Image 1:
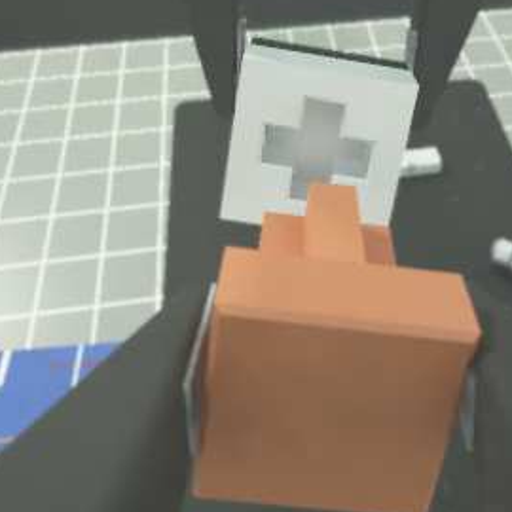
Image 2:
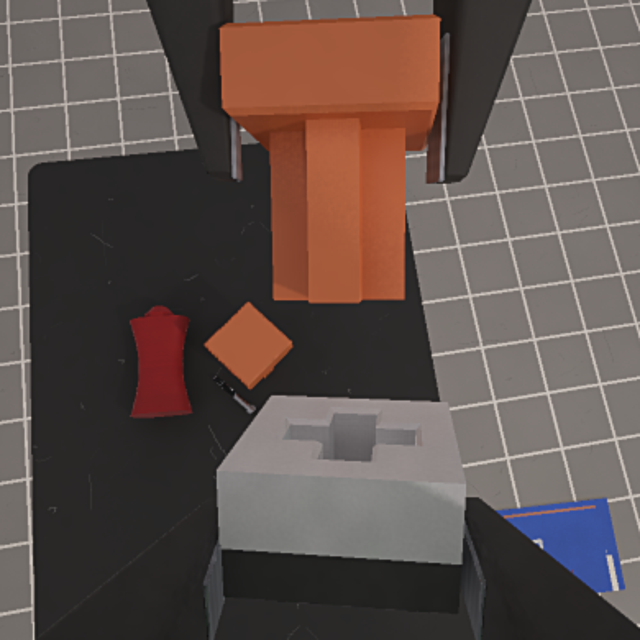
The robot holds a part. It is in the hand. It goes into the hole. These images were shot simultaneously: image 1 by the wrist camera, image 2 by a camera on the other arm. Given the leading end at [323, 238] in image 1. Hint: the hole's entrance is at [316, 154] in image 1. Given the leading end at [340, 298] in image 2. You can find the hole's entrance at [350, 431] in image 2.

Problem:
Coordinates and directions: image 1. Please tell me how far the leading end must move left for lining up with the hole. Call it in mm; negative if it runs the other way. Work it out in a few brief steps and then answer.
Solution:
Leading end at [323, 238], hole at [316, 154]
Gap along the axis ≈ 24.8 mm
Pushed straight in, it lands at [323, 187]
Its miss has a component of 6.5 px right
Scale that way ≈ 4.23 px/mm
Offset = 6.5 / 4.23 = 1.5 mm
Final answer: +1.5

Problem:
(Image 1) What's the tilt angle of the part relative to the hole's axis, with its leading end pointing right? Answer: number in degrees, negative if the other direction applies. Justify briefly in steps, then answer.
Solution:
Leading end at [323, 238]
30 mm back along its center line: [326, 343]
If it were straight, that would be at [324, 329]
The difference has a component of 1.8 px right
At about 6.26 px/mm, that's 1.8 / 6.26 = 0.3 mm
Its back end leans asin(0.3 / 30) = 1° that way, so its leading end points left
Final answer: -1

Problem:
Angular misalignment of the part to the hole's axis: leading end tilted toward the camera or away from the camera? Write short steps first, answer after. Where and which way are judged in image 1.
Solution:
If it were straight, the part would be seen about 28° from end-on
It's seen about 34° from end-on
Its back end leans 34 - 28 = 6° away from the camera, so its leading end points toward the camera
Final answer: Toward

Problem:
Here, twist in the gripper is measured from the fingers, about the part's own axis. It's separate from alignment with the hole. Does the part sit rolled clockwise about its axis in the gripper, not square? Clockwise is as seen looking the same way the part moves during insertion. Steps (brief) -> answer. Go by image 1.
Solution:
Across its leading end, its midline runs from [261, 230] to [384, 245]
Square in the fingers, that would run from [261, 239] to [385, 236]
So it's rolled about 10° clockwise
Final answer: Yes

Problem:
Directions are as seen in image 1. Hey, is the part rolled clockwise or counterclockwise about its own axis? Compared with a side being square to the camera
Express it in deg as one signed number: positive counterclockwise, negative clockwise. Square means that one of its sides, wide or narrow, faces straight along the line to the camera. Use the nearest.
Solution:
-10

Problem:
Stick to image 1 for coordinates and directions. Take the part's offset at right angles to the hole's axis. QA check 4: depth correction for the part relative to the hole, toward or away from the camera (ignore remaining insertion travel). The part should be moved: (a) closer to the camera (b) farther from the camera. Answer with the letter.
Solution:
a

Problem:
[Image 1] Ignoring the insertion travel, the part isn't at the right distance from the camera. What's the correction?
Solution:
Bring it closer to the camera.
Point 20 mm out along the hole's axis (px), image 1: [316, 189]
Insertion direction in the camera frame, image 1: [0.00, -0.28, 0.96]
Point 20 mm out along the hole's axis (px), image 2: [351, 330]
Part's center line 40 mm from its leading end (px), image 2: [338, 87]
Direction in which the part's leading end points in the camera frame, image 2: [0.01, 0.99, 0.13]
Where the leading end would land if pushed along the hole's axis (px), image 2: [339, 416]

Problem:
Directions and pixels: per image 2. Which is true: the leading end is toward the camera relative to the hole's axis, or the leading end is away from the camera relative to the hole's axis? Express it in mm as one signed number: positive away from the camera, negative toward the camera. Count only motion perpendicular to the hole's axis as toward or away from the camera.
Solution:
+8.4
